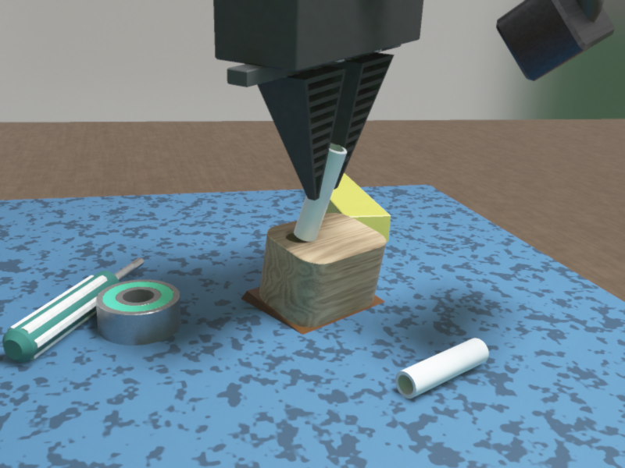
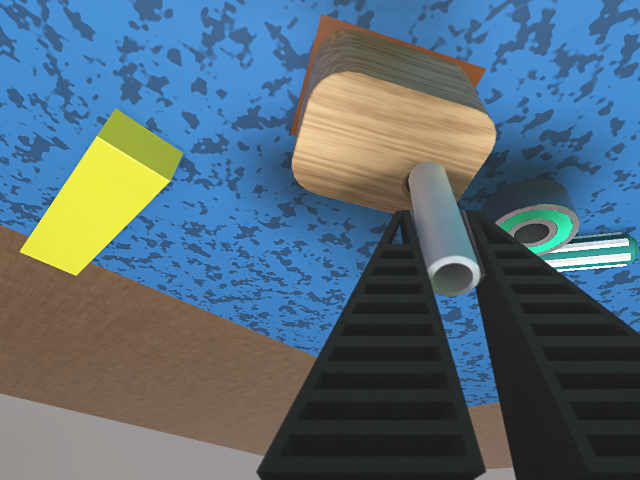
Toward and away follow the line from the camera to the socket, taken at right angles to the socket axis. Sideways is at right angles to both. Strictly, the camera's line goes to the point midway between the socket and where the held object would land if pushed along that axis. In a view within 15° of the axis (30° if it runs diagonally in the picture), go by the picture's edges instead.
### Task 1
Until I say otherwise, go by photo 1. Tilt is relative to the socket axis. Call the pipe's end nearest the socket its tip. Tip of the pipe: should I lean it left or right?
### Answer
Right.
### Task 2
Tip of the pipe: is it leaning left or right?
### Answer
Left.
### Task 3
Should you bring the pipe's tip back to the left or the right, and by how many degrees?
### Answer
The right, 9°
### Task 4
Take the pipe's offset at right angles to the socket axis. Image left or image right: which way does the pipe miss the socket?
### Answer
Image right
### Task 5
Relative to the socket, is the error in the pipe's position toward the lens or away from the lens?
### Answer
Toward the lens
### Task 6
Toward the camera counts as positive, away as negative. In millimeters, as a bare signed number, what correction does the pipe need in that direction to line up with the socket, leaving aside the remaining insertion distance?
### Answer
-1.8
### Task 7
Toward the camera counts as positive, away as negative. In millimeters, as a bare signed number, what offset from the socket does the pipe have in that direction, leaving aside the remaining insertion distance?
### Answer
1.8
